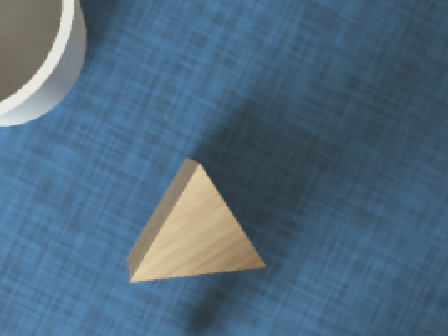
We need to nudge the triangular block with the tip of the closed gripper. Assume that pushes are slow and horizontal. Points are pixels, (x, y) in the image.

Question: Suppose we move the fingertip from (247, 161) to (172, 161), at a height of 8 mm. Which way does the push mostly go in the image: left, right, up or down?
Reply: left

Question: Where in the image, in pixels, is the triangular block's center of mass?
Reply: (191, 227)

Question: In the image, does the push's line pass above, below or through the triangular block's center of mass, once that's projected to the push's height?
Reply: Above it

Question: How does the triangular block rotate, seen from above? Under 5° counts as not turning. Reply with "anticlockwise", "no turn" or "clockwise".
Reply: anticlockwise
